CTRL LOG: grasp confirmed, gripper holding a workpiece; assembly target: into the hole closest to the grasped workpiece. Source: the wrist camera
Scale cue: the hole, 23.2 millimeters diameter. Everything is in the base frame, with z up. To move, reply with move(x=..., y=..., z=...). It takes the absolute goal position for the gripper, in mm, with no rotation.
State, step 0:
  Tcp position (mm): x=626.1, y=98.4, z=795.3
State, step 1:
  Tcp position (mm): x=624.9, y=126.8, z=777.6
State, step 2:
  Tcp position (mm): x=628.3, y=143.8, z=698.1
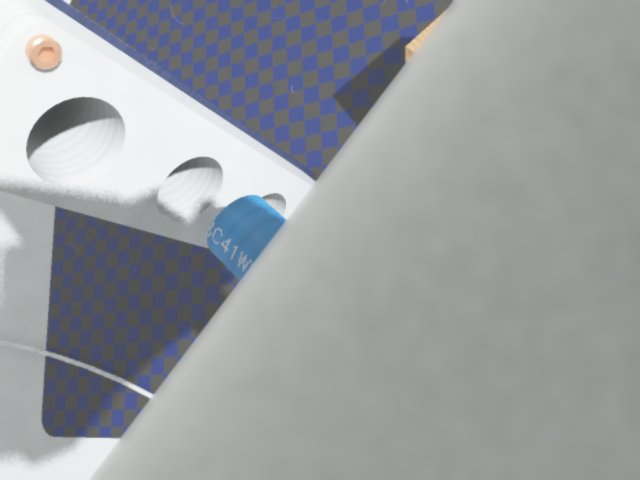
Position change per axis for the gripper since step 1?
x=3.4, y=17.0, z=-79.5
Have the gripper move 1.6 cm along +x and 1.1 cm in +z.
move(x=644.3, y=143.8, z=709.1)
